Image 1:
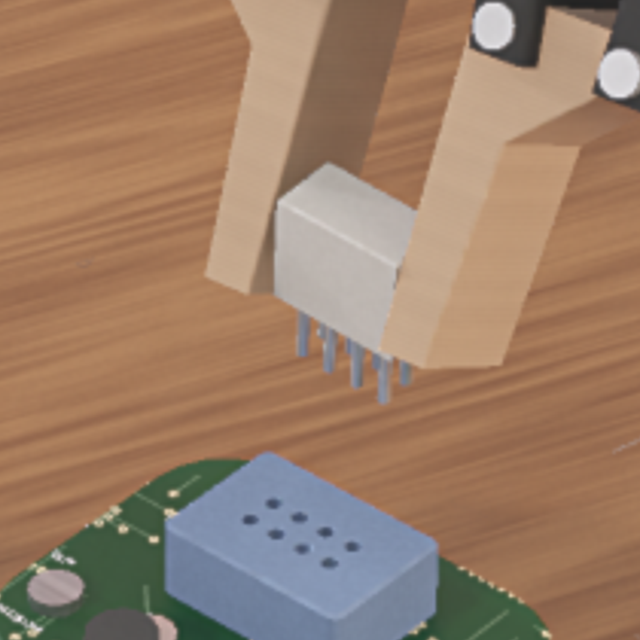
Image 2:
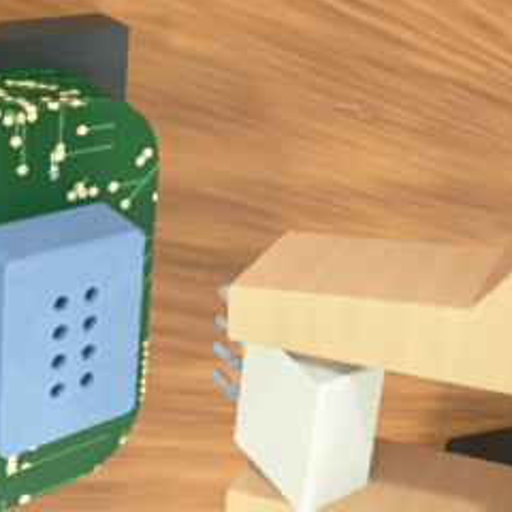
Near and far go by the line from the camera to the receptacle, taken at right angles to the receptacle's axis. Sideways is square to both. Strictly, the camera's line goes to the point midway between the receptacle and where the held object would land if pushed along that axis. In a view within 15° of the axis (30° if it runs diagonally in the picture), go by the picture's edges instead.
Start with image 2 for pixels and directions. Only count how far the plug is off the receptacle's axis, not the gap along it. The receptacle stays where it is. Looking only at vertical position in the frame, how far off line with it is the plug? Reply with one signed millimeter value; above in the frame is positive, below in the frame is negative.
+12 mm

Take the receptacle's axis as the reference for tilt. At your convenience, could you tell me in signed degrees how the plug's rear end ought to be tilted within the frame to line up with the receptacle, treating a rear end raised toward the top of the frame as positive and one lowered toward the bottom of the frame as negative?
+6°

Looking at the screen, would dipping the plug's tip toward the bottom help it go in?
Yes

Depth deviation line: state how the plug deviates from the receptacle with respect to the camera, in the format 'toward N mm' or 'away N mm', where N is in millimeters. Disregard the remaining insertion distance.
away 6 mm
